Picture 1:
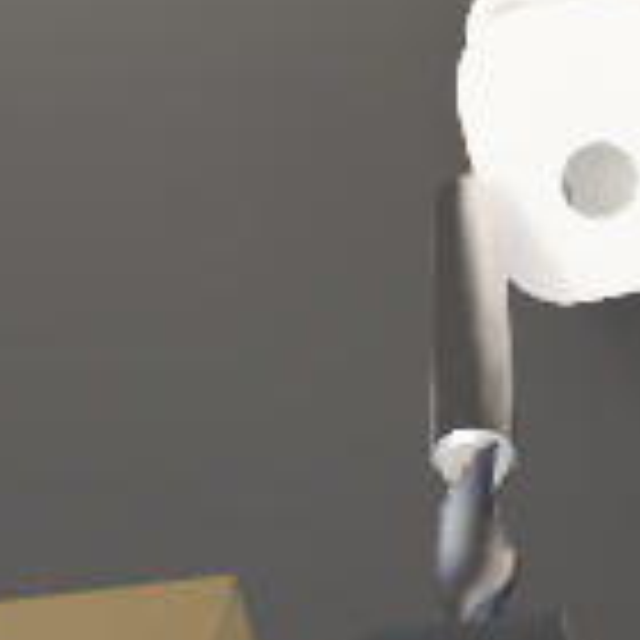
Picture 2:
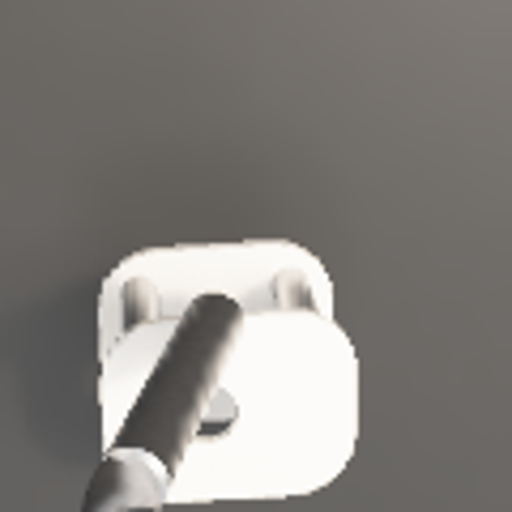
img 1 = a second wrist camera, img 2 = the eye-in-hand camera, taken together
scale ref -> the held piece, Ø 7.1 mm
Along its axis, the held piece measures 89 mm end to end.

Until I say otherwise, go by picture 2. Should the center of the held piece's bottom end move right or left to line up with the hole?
Left
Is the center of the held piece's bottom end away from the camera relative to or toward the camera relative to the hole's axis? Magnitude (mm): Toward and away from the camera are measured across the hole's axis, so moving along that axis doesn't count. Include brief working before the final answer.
Picture 2: leading end at (216, 318), hole at (205, 414)
Picture 1: leading end at (468, 202), hole at (599, 182)
Let g be the gap along the axis, d the offset away from picture 2's camera, and s the offset to the right in picture 2
s ≈ 3.1 mm
In picture 2 it looks -10.6 mm out along the axis: 0.45 g + 0.89 d - 0.02 s = -10.6
In picture 1 it looks -13.4 mm across the axis (right is positive): 0.97 d - 0.25 s = -13.4
Solving: g = 2.3 mm, d = -13.0 mm
So: 13.0 mm toward
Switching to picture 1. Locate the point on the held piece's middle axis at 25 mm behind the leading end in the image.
(471, 357)
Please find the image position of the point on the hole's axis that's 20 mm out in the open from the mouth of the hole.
(604, 247)
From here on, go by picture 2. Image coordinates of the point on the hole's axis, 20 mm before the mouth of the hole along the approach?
(217, 496)
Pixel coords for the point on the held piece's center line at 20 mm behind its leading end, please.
(177, 393)
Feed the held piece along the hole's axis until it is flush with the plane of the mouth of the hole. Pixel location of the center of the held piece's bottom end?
(214, 310)
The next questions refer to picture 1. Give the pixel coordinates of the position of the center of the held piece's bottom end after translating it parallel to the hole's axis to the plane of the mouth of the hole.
(469, 195)
